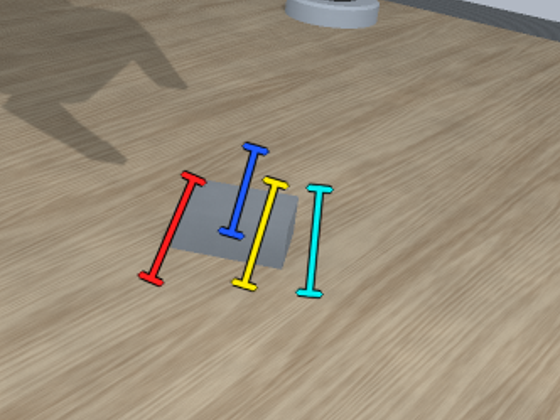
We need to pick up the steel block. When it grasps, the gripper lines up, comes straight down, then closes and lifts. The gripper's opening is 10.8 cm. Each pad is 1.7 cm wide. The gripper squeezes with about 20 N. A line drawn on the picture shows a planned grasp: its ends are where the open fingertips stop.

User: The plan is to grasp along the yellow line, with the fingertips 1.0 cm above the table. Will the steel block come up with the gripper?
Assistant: Yes
